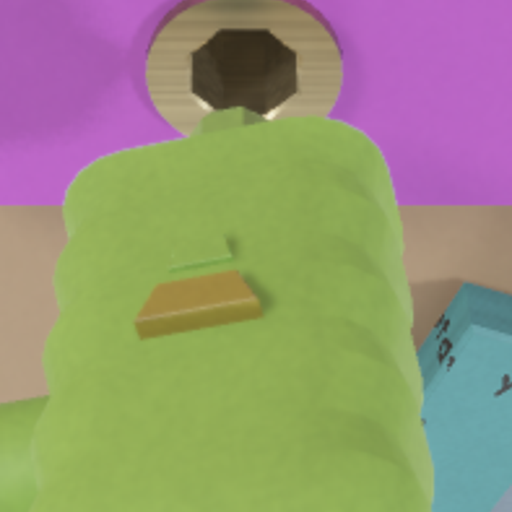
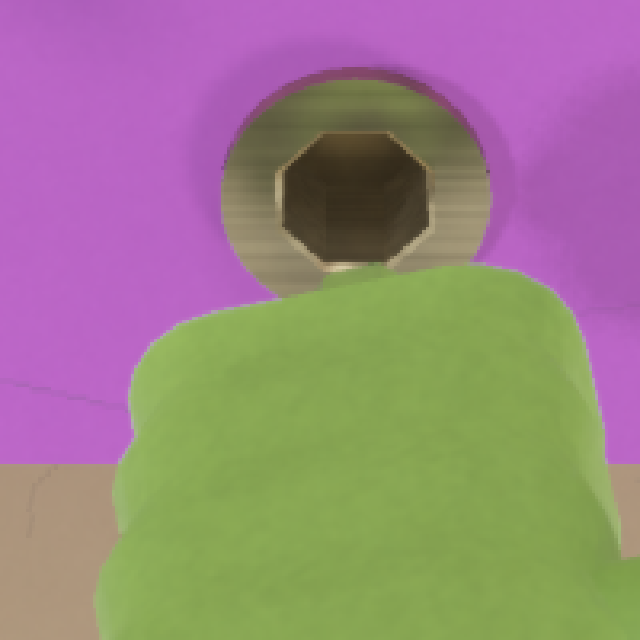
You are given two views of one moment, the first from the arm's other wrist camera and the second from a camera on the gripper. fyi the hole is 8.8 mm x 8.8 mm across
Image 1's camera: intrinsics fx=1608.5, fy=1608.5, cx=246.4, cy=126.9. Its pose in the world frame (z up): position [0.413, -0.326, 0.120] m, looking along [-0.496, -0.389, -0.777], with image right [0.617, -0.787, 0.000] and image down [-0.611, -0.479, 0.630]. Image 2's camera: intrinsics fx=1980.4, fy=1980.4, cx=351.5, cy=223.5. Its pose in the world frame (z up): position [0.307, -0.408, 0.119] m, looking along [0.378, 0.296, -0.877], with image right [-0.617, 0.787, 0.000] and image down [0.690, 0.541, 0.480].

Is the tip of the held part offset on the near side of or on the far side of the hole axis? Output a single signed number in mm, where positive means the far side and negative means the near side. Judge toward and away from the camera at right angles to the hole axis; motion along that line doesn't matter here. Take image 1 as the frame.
-1.5
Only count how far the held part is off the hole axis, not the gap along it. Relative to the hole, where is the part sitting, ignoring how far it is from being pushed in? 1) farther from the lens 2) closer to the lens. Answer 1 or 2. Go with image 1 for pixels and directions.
2
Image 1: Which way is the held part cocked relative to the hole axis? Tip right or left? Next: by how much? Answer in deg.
0 deg
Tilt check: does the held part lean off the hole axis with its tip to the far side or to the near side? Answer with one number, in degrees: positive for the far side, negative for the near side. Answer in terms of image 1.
3
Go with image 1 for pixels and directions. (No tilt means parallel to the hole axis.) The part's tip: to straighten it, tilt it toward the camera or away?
Toward, by 3°.
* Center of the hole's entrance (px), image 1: (244,76)
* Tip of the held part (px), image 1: (234,140)
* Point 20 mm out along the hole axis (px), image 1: (243,245)
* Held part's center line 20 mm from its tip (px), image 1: (234,322)
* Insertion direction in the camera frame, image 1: [0.00, -0.63, 0.78]
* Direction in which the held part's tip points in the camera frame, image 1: [-0.01, -0.59, 0.81]
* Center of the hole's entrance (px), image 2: (355,202)
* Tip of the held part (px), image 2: (368,312)
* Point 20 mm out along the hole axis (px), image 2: (356,390)
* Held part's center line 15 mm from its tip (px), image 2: (368,485)
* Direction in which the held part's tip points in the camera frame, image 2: [0.01, -0.52, 0.85]
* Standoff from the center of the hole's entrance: 10.0 mm
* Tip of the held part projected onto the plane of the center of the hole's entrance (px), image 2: (367,224)
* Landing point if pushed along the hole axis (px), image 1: (235,61)
